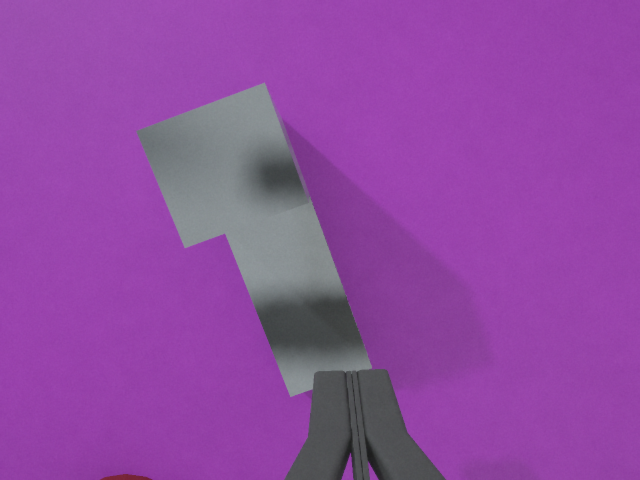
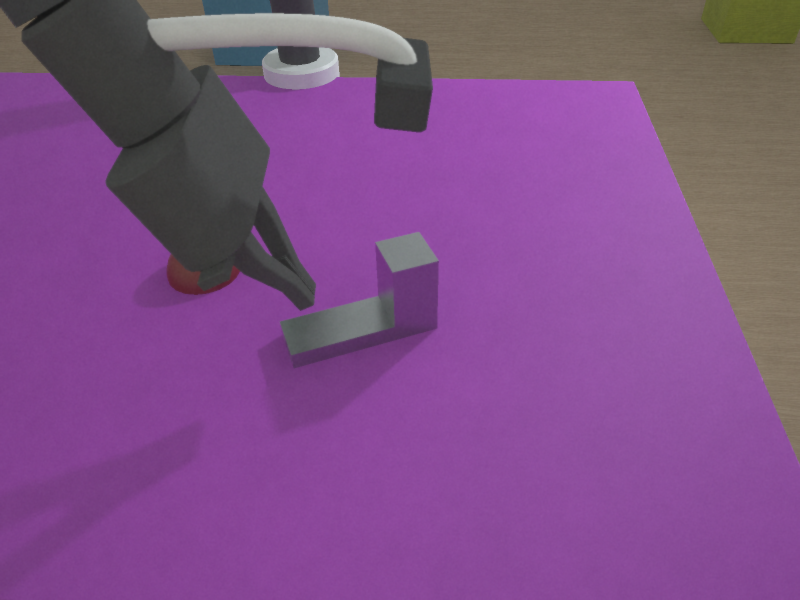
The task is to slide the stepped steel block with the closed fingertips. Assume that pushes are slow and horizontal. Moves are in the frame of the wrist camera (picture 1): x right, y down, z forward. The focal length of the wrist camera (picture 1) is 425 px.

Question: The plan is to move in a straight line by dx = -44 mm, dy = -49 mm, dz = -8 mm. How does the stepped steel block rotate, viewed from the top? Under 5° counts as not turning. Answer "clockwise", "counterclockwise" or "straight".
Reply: clockwise

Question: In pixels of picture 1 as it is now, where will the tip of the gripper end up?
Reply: (191, 212)

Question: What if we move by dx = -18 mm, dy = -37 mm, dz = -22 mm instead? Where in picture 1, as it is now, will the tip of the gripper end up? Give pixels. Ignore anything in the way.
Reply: (280, 257)

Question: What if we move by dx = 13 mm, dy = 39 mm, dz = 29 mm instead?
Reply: (380, 461)

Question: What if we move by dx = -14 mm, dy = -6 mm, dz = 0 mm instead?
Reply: (302, 359)
